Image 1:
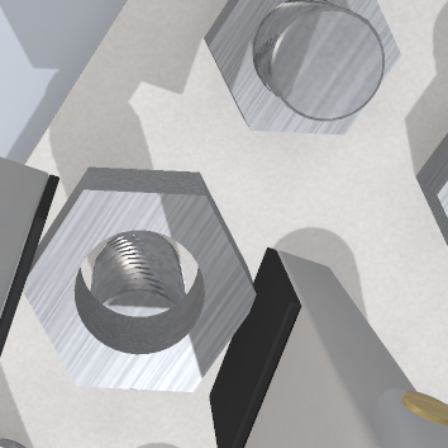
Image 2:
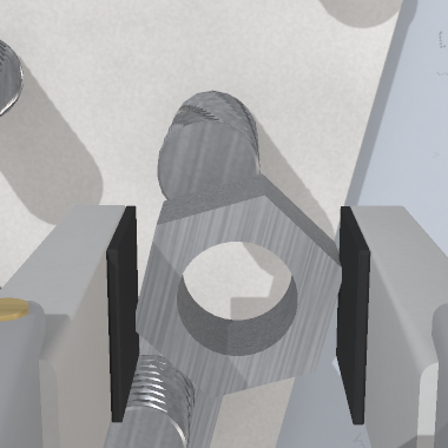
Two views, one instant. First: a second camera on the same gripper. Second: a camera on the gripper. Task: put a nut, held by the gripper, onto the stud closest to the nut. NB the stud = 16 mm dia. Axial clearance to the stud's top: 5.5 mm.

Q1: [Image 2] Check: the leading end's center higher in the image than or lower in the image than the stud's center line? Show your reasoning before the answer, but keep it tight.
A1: Leading end at (237, 268), stud at (208, 172)
Gap along the axis ≈ 5.5 mm
Pushed straight on, it lands at (237, 257)
Its miss has a component of 84.8 px toward the bottom of the picture
Scale that way ≈ 6.4 px/mm
Offset = 84.8 / 6.4 = 13.2 mm
So: Lower

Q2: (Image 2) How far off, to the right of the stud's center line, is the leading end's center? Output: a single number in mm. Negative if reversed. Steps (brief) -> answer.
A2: Leading end at (237, 268), stud at (208, 172)
Gap along the axis ≈ 5.5 mm
Pushed straight on, it lands at (237, 257)
Its miss has a component of 29.6 px right
Scale that way ≈ 6.61 px/mm
Offset = 29.6 / 6.61 = 4.5 mm
So: 4.5
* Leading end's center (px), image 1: (139, 260)
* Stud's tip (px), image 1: (138, 342)
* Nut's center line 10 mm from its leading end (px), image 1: (139, 284)
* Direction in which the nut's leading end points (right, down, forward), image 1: [0.03, -0.24, 0.97]
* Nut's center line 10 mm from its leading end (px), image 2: (237, 290)
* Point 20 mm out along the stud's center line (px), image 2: (203, 204)
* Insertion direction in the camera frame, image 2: [0.03, -0.24, 0.97]
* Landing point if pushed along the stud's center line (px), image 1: (139, 249)
